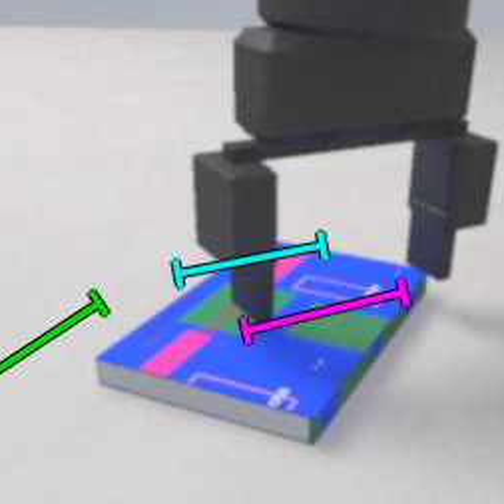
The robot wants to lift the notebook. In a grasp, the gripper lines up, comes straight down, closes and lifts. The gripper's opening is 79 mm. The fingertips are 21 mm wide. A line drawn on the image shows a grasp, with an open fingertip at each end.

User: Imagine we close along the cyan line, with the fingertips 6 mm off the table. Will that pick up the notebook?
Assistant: No.
